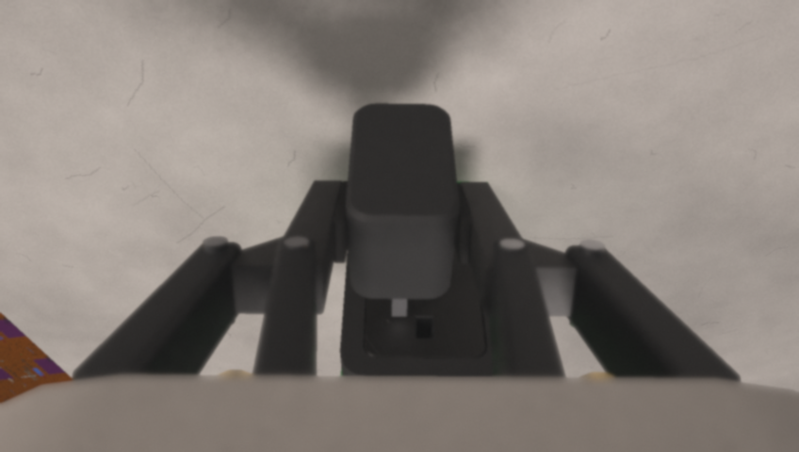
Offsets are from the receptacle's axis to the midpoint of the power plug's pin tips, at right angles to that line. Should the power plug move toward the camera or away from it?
toward
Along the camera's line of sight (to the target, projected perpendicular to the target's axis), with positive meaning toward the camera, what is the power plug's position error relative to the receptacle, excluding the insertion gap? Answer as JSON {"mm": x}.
{"mm": -5.1}
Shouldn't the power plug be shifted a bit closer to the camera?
Yes
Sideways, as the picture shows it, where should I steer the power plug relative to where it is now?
Further right
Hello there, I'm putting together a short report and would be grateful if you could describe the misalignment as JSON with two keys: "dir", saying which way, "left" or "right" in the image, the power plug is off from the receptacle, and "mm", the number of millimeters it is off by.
{"dir": "left", "mm": 7.4}
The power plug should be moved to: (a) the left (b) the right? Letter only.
b
